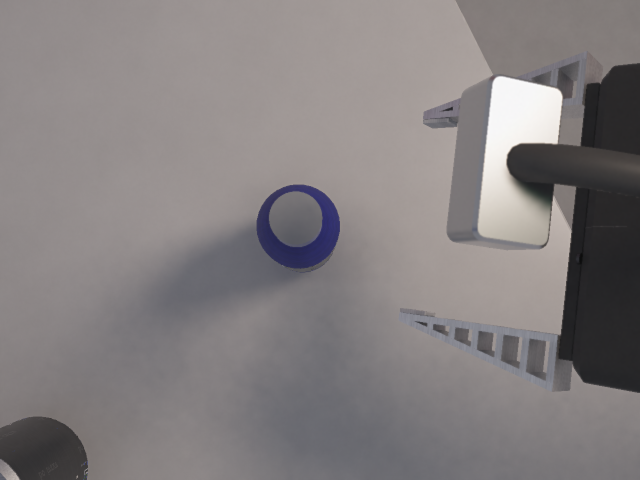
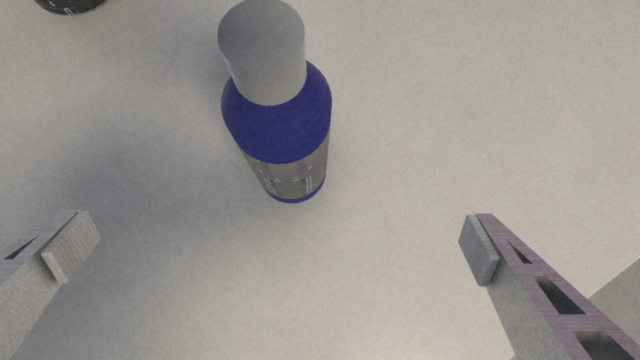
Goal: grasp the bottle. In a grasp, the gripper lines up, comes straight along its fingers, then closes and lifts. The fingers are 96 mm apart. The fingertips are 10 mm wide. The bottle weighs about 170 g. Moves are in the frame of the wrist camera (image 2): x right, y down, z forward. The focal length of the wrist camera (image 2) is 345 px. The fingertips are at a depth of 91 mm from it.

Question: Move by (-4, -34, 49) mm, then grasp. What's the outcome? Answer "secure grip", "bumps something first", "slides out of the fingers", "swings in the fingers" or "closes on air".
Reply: slides out of the fingers

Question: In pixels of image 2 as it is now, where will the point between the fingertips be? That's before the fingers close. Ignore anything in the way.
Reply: (284, 126)

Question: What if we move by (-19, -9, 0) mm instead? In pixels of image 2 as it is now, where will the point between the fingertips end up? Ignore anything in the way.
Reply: (207, 191)

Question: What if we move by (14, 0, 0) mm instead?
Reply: (331, 226)

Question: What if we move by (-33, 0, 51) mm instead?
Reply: (212, 209)

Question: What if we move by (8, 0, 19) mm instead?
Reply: (311, 218)
